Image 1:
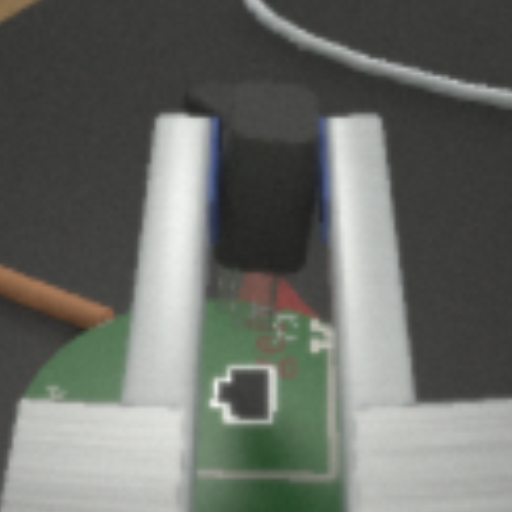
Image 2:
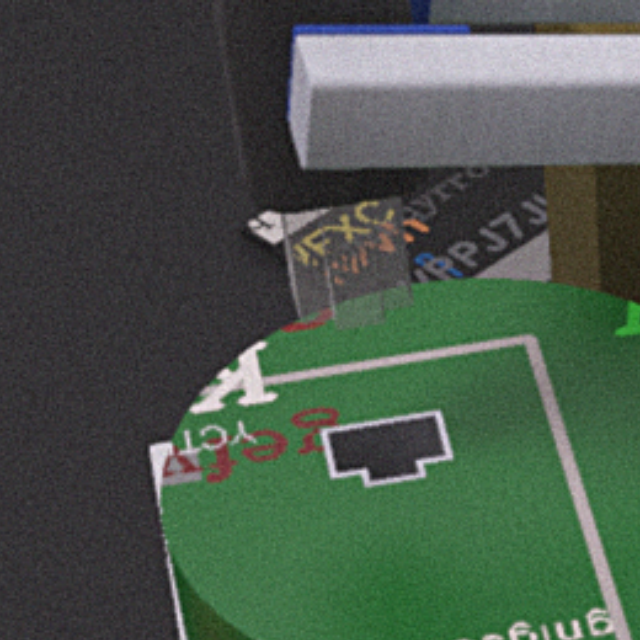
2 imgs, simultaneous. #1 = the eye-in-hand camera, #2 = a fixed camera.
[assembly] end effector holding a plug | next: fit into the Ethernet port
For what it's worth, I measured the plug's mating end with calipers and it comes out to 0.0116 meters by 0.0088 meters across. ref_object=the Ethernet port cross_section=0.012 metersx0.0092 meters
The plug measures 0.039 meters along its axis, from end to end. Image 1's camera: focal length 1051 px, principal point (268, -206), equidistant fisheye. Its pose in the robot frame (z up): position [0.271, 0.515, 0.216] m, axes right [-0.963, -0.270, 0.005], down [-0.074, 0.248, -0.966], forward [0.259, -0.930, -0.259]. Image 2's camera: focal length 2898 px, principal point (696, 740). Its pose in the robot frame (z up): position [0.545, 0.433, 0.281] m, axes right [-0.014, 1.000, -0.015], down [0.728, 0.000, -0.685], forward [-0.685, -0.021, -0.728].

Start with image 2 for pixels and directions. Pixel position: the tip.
(352, 300)

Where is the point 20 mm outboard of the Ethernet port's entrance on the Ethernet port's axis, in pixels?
(368, 297)

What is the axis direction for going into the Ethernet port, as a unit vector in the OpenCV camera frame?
[0.02, 0.69, 0.73]

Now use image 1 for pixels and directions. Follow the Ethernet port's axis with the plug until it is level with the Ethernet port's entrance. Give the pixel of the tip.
(251, 387)

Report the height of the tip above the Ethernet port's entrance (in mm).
19.8 mm

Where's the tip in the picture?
(250, 307)

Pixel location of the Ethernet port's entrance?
(250, 394)

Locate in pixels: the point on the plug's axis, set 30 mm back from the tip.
(269, 161)

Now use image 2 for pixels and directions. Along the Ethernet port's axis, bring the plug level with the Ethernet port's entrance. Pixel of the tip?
(371, 446)

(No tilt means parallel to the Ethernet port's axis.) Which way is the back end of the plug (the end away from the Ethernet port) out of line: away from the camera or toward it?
Away from the camera

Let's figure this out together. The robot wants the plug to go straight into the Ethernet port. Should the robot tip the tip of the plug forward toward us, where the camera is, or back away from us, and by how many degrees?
Back away from us, 5 degrees.

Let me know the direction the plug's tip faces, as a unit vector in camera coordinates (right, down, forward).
[0.04, 0.75, 0.66]

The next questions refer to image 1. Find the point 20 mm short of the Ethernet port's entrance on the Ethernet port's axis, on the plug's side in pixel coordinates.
(249, 313)

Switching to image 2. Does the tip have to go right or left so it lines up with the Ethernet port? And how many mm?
right, 1.6 mm

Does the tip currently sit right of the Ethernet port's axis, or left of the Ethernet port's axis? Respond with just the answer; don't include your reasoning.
left

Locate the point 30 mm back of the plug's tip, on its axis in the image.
(316, 36)

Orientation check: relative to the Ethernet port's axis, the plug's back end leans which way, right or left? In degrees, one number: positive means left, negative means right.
1

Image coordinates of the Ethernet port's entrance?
(386, 444)
